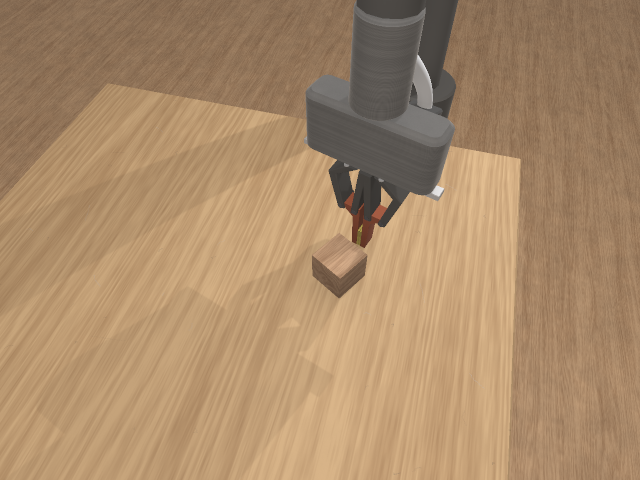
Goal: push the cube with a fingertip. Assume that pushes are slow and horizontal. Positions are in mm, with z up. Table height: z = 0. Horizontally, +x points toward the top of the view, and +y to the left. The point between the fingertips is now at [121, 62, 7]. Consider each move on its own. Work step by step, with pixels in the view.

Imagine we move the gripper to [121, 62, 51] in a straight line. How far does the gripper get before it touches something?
Path of the gripper's tip: [361, 239] to [365, 213]
Height above the table: 7 mm to 51 mm
Nothing is in the way.
Answer: All the way

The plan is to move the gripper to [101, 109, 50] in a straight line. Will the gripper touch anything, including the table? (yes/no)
Path of the gripper's tip: [361, 239] to [318, 229]
Height above the table: 7 mm to 50 mm
After 28 mm, a finger hits the cube at [338, 240].
Answer: yes

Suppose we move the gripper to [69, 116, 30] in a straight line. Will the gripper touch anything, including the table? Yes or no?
Path of the gripper's tip: [361, 239] to [310, 269]
Height above the table: 7 mm to 30 mm
After 19 mm, a finger hits the cube at [339, 233].
Answer: Yes

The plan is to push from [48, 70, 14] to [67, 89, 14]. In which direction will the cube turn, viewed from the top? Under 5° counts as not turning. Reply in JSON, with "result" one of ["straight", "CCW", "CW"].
Center of mass: [339, 265]
Path: [358, 296] to [338, 279]
Looking along the push, its line passes 10 mm left of the center of mass.
Pushing on the left turns it clockwise.
Answer: {"result": "CW"}

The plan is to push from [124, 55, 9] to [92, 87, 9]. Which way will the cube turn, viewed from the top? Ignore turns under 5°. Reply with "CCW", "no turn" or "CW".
Center of mass: [339, 265]
Path: [368, 236] to [339, 261]
Looking along the push, its line passes 8 mm right of the center of mass.
Pushing on the right turns it counterclockwise.
Answer: CCW

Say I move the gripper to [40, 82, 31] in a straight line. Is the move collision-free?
Path of the gripper's tip: [361, 239] to [346, 295]
Height above the table: 7 mm to 31 mm
After 22 mm, a finger hits the cube at [348, 240].
Answer: No

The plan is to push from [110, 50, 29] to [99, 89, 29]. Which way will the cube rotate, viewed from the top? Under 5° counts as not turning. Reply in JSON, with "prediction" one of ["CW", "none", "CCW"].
Center of mass: [339, 265]
Path: [376, 235] to [338, 244]
Looking along the push, its line passes 19 mm right of the center of mass.
Pushing on the right turns it counterclockwise.
Answer: {"prediction": "CCW"}

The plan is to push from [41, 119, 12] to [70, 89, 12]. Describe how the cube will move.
Center of mass: [339, 265]
Path: [307, 304] to [338, 277]
Looking along the push, its line passes 6 mm right of the center of mass.
Pushing on the right turns it counterclockwise.
Answer: It slides, and turns counterclockwise by about 15° (seen from above).
